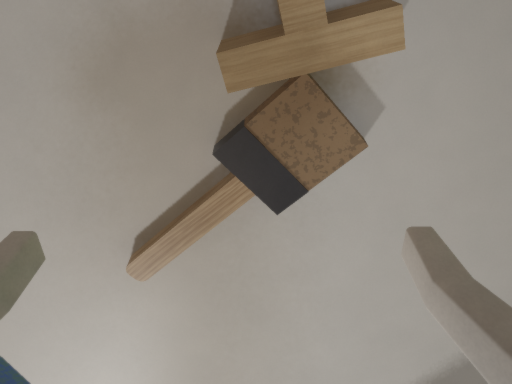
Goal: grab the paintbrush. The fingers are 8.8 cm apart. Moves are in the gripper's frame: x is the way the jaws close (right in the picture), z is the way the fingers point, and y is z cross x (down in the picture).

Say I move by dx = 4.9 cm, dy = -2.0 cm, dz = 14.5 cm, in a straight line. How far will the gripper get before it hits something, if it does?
About 13.0 cm

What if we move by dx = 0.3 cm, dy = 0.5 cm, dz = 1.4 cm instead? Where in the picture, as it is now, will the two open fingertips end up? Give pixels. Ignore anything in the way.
[80, 228] and [396, 224]

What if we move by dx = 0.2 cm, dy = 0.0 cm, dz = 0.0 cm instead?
[50, 246] and [413, 242]

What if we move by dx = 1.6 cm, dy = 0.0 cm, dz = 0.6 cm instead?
[113, 232] and [460, 228]

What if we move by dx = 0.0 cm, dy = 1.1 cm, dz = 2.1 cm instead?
[82, 231] and [376, 228]

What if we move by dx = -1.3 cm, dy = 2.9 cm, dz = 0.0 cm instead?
[24, 329] and [339, 326]
